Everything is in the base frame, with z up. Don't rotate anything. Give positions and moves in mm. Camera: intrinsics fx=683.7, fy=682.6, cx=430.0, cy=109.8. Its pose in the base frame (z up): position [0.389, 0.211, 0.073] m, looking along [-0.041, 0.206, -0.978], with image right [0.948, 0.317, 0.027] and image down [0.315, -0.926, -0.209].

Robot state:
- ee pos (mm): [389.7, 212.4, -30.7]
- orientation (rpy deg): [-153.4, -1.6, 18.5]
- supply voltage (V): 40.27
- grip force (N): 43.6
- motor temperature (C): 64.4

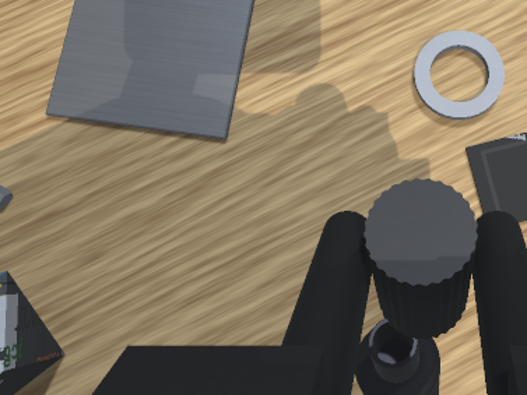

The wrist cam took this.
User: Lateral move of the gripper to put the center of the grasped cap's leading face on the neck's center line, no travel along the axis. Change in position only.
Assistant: [-6.3, -1.9, -0.3]
